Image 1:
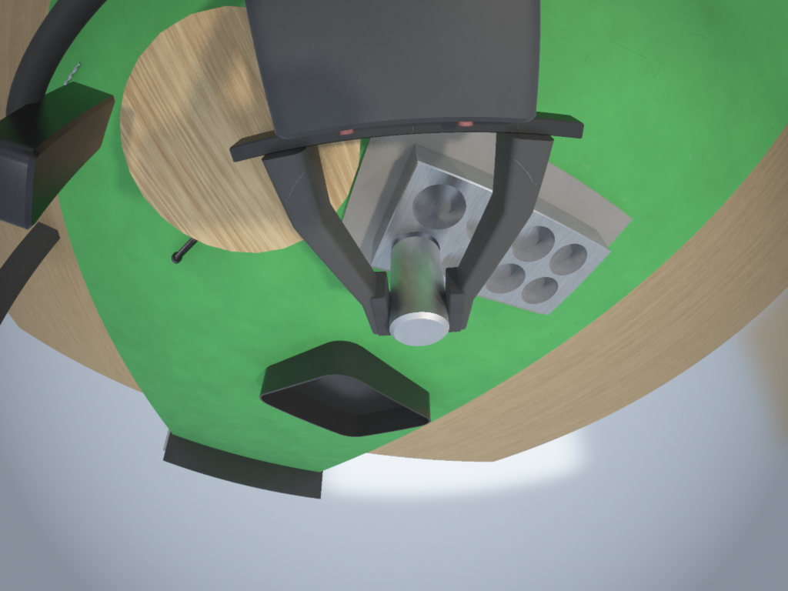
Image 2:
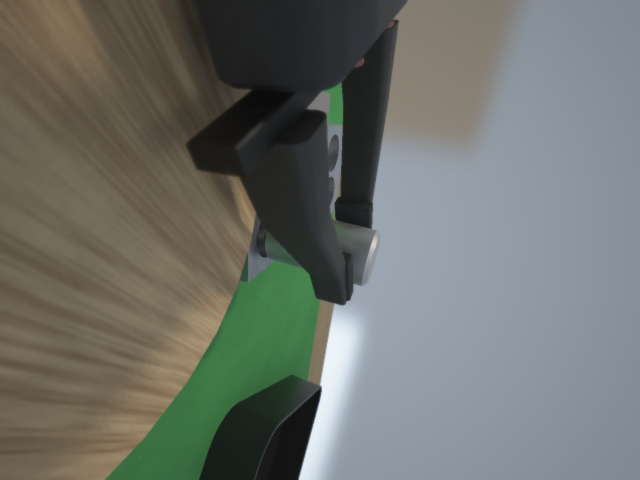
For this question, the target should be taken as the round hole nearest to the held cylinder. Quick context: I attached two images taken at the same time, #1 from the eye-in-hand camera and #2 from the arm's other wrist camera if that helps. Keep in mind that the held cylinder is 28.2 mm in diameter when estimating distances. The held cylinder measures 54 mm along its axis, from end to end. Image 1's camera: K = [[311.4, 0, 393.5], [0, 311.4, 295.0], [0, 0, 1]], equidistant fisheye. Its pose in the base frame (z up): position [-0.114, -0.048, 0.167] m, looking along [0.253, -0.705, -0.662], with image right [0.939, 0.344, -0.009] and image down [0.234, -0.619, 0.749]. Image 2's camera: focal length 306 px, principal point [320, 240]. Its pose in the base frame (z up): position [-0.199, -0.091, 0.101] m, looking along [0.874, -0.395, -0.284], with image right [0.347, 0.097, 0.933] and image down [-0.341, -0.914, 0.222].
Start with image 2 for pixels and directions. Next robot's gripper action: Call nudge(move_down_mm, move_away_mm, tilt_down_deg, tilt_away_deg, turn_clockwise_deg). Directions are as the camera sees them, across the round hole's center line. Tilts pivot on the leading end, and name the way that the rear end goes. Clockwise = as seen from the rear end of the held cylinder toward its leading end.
nudge(0.3, 1.0, -2, -2, 0)
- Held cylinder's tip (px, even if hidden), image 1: [415, 253]
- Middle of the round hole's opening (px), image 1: [415, 251]
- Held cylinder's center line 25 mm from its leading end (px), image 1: [417, 286]
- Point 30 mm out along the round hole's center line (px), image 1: [418, 289]
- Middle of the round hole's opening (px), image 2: [270, 232]
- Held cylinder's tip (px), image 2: [274, 232]
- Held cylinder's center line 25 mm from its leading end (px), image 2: [318, 244]
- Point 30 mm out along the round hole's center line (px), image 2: [322, 244]
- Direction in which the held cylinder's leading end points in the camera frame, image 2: [-0.93, -0.25, 0.25]
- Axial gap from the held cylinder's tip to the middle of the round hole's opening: 2.8 mm
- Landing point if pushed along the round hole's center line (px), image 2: [270, 231]
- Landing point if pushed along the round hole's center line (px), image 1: [414, 249]
